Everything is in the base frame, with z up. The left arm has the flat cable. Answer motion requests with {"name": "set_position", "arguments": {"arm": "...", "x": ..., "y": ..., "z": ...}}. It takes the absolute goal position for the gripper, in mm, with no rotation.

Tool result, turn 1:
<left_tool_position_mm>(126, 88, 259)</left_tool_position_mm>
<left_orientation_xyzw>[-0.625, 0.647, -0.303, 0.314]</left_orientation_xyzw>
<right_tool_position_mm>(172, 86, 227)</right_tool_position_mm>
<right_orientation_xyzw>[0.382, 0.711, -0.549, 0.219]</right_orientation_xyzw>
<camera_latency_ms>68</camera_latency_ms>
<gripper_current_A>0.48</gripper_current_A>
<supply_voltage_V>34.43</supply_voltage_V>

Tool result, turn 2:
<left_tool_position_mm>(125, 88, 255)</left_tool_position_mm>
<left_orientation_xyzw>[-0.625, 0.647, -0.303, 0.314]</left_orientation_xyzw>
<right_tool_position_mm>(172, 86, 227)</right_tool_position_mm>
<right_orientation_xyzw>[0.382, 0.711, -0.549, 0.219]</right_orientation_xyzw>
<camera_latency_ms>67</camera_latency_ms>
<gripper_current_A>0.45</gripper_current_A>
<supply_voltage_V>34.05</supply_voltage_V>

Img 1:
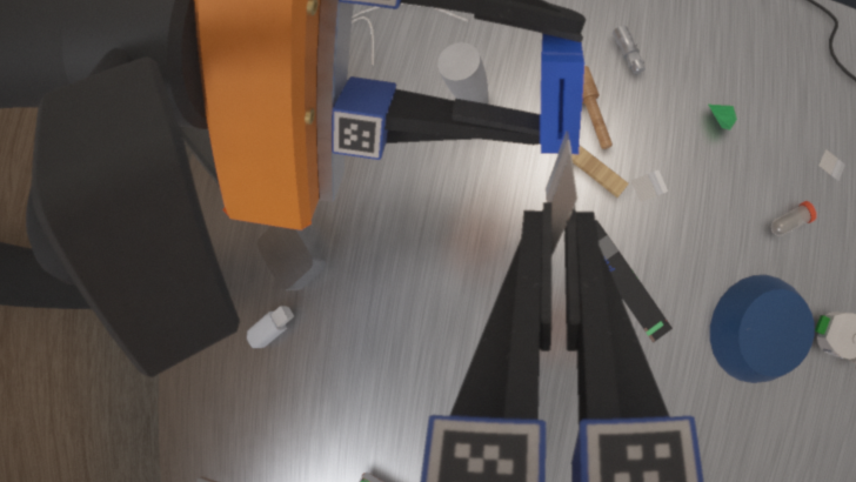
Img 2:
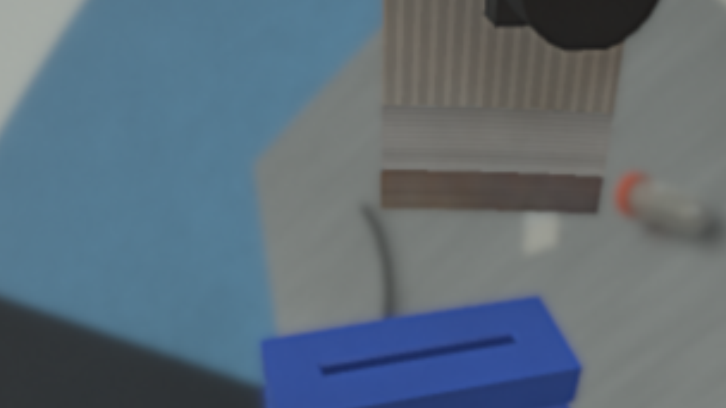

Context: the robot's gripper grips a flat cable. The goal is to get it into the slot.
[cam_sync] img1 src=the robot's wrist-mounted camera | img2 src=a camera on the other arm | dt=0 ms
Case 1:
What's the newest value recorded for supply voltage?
34.05 V
